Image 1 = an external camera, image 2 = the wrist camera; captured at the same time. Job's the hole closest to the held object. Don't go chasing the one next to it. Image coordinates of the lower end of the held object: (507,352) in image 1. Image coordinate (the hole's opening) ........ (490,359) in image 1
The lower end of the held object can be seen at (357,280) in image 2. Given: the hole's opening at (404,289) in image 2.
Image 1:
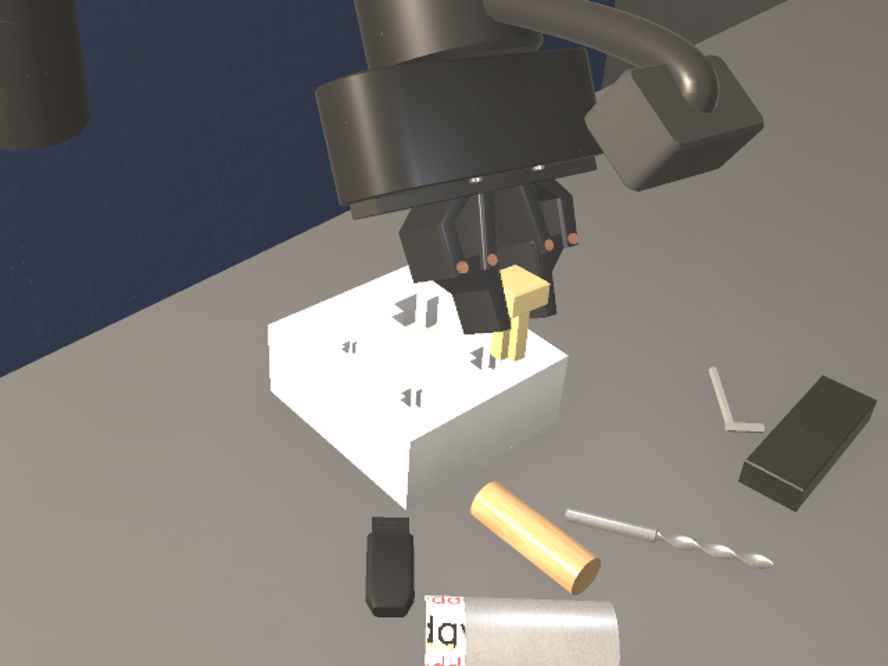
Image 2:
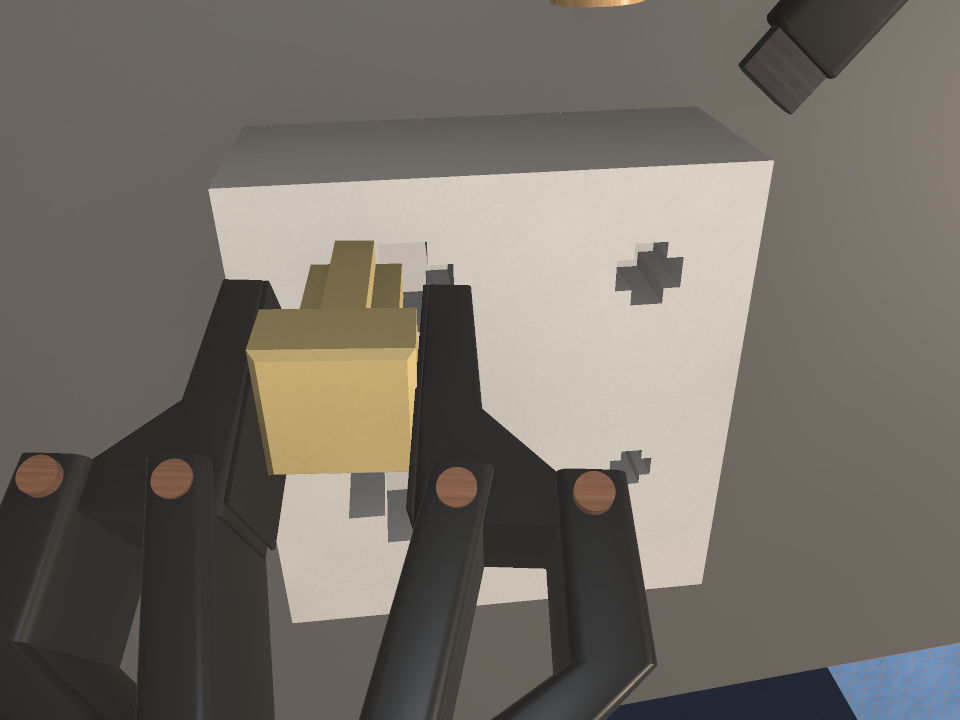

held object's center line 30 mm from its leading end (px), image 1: (514,287)
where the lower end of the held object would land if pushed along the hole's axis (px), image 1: (507,355)
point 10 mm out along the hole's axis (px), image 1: (492,339)
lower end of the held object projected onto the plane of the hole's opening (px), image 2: (358,275)
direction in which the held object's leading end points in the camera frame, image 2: [-0.05, -0.58, 0.82]

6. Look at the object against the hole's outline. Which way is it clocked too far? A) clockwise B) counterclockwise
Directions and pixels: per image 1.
A
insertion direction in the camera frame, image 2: [-0.11, -0.50, 0.86]
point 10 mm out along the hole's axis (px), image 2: (406,318)

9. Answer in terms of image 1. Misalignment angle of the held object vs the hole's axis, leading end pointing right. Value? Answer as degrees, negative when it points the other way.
1

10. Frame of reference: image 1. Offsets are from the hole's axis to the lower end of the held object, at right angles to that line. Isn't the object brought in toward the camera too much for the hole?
No

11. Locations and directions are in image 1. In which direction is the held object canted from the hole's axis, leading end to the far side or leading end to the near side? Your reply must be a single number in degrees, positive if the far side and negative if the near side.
-6

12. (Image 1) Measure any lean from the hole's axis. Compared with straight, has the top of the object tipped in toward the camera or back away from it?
It has tipped 6 degrees back away from the camera.
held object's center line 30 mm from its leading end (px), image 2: (340,399)

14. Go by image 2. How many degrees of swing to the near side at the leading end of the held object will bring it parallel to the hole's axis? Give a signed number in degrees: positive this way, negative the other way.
-5

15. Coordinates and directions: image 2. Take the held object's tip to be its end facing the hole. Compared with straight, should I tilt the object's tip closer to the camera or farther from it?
Farther from the camera.
